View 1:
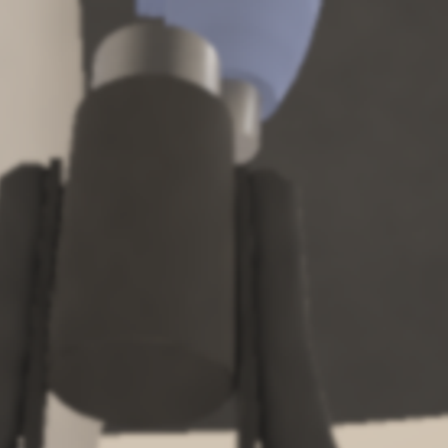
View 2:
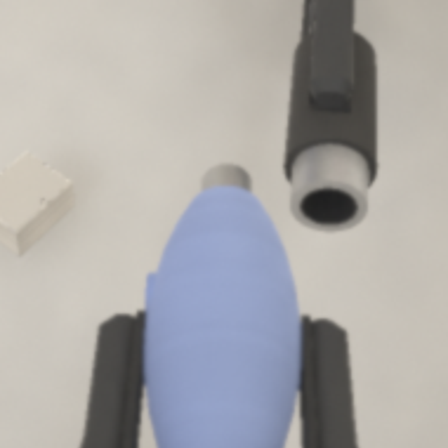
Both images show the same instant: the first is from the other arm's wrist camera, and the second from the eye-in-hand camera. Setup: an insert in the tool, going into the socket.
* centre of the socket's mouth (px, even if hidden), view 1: (156, 67)
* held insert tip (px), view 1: (223, 146)
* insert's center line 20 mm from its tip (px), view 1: (240, 8)
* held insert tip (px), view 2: (226, 181)
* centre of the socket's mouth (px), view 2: (328, 207)
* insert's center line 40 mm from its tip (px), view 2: (221, 413)
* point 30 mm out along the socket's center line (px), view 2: (319, 375)
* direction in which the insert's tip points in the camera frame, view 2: [0.01, -0.59, 0.81]
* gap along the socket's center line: 3 mm
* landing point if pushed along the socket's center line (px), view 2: (229, 165)
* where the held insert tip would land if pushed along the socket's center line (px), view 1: (223, 169)
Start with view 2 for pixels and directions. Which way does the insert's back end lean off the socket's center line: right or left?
right
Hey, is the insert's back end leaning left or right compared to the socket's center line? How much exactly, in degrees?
right, 5 deg
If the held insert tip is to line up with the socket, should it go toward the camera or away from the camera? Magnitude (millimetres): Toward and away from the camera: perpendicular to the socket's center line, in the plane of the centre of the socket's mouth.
away, 7 mm
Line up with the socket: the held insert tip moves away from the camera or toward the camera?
away
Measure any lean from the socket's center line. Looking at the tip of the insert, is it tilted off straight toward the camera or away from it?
Away
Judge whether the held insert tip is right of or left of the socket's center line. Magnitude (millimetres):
left, 16 mm
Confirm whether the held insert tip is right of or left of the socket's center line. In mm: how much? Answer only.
left, 16 mm
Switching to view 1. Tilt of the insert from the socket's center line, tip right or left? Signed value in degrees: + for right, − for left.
-6
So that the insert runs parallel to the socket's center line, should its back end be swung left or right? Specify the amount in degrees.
left, 6 deg
